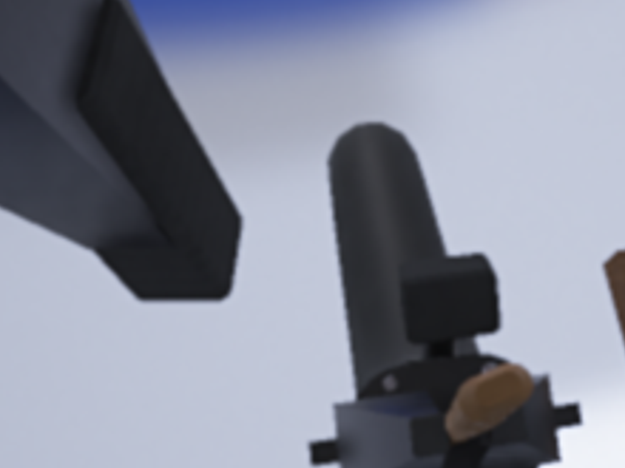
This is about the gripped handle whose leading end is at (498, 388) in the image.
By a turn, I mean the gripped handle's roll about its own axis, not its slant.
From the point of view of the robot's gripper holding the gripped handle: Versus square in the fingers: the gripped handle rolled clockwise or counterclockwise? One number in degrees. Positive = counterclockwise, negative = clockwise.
-15.9

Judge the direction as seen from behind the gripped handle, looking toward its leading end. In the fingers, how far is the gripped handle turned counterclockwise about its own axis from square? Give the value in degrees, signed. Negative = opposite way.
-15.9

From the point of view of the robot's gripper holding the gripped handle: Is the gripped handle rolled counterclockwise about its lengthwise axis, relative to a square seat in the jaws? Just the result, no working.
no
